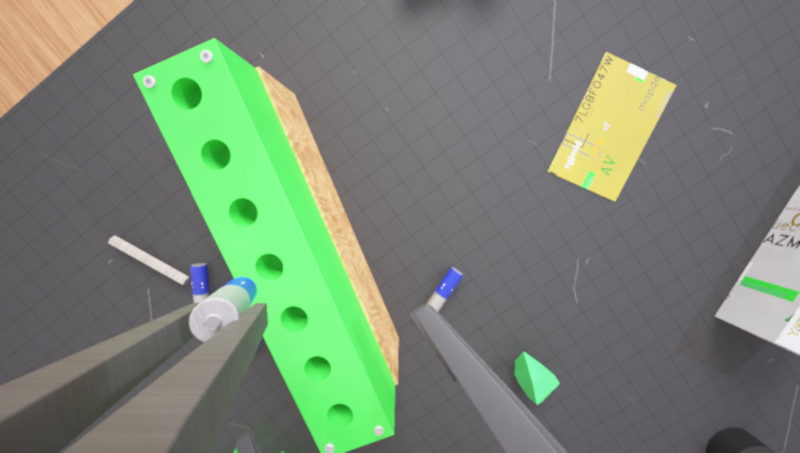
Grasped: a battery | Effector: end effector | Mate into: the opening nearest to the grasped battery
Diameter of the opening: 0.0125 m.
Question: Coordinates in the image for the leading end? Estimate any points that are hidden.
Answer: (241, 290)
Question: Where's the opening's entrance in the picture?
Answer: (269, 267)
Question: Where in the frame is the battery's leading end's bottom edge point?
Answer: (242, 304)
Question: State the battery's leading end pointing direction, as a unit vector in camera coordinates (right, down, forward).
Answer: [-0.30, 0.01, 0.95]
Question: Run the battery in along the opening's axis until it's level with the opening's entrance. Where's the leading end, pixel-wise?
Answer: (269, 270)
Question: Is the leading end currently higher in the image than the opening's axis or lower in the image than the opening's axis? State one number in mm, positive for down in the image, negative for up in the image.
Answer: 1.5
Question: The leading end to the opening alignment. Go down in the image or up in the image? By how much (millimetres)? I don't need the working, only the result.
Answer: up, 1.5 mm
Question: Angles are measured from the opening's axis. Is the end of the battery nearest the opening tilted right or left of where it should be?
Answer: left
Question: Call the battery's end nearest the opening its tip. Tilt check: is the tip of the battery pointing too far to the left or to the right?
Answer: left
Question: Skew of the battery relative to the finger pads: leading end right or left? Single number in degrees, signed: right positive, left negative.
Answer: -17
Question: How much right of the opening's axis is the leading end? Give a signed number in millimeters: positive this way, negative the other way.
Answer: 0.1
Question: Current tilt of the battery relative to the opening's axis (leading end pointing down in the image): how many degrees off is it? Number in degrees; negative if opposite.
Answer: 10
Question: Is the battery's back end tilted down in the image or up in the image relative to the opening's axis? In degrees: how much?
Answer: up, 10 degrees
